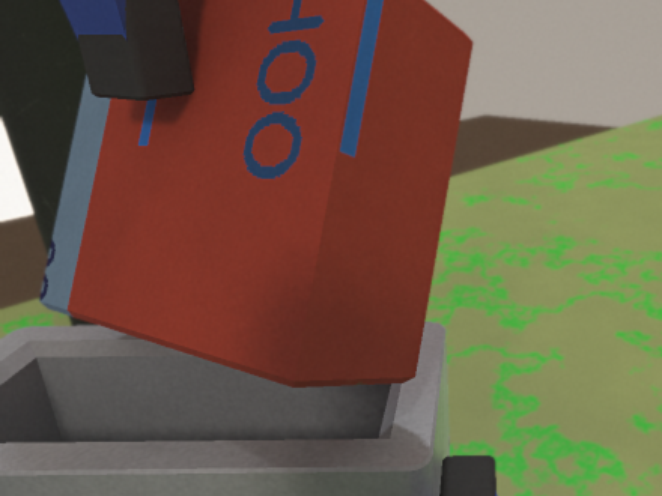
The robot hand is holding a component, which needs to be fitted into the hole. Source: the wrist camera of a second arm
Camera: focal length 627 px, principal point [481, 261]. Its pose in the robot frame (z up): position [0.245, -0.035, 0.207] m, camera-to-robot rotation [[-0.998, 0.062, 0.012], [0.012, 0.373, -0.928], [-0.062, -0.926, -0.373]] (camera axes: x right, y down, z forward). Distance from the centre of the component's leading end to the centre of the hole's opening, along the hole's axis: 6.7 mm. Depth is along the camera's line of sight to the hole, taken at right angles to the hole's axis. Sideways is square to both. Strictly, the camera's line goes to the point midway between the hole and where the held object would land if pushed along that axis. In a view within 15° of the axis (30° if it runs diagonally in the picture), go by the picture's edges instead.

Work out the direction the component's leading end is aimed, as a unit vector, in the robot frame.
[0.23, 0.42, -0.88]
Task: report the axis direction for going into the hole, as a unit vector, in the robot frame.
[0.05, 0.00, -1.00]
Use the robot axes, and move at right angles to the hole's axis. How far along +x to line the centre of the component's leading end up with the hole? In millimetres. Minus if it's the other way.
5
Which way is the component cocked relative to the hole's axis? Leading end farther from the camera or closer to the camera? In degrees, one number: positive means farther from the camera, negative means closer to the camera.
-18
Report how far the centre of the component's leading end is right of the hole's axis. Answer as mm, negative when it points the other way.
4
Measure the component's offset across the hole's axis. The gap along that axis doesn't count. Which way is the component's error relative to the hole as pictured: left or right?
Right
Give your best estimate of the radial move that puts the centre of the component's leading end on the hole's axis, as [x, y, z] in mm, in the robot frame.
[5.2, -0.3, 0.3]
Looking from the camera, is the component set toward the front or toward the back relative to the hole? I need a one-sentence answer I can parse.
It is set toward the front.
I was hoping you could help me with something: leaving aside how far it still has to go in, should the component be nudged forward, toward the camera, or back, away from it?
back
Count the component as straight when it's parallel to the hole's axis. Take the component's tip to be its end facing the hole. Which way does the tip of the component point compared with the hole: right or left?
Left
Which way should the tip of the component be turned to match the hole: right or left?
Right
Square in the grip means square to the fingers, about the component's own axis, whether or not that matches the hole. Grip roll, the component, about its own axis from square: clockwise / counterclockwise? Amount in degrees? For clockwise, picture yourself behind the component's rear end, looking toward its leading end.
Clockwise, 2°
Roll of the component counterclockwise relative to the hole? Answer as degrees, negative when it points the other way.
-34
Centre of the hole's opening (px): [184, 383]
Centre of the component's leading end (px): [211, 343]
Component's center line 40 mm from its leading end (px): [264, 68]
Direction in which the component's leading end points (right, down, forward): [-0.17, 0.98, -0.06]
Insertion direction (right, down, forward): [0.01, 0.93, 0.37]
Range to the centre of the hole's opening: 10.2 cm
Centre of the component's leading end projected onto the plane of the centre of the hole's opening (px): [219, 383]
